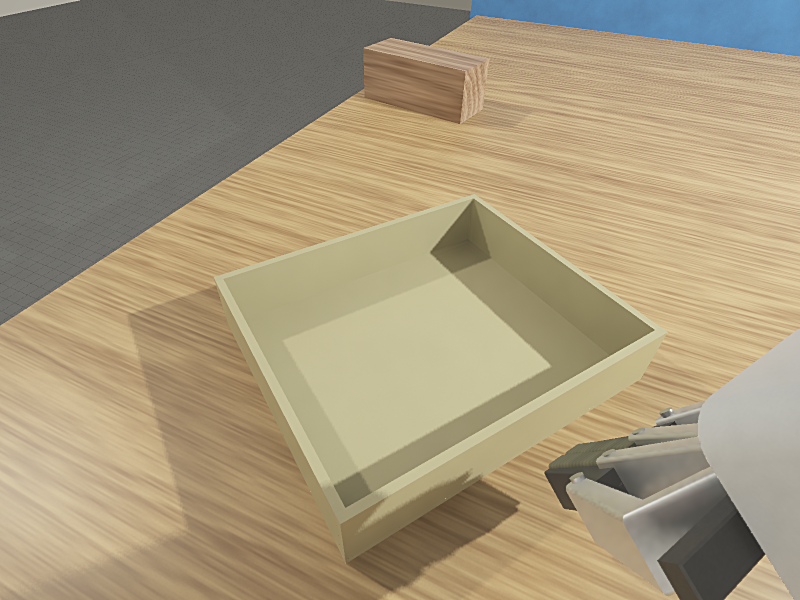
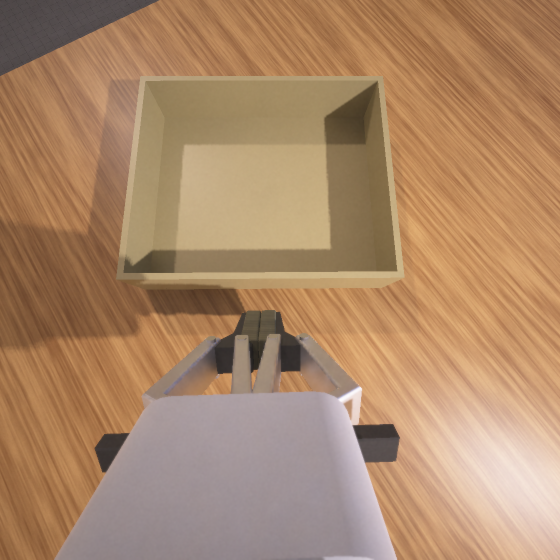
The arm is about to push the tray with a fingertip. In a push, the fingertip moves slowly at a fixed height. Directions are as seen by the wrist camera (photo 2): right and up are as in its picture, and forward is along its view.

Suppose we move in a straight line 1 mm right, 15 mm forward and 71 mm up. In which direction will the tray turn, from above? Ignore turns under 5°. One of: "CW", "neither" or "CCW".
neither
